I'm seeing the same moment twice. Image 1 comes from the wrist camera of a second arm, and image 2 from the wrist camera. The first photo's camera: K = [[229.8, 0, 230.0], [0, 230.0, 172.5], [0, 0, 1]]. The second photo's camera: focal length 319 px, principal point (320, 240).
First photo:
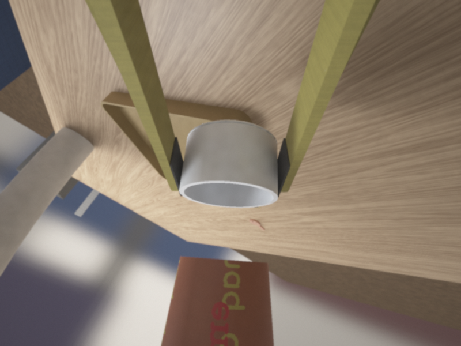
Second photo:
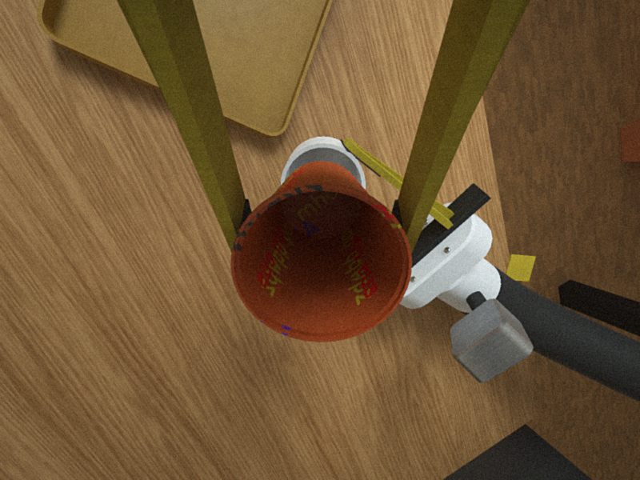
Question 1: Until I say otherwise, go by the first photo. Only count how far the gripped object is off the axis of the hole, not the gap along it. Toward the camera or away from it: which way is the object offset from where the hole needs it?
Away
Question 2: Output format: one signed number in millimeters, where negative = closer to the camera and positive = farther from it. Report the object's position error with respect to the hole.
1.3
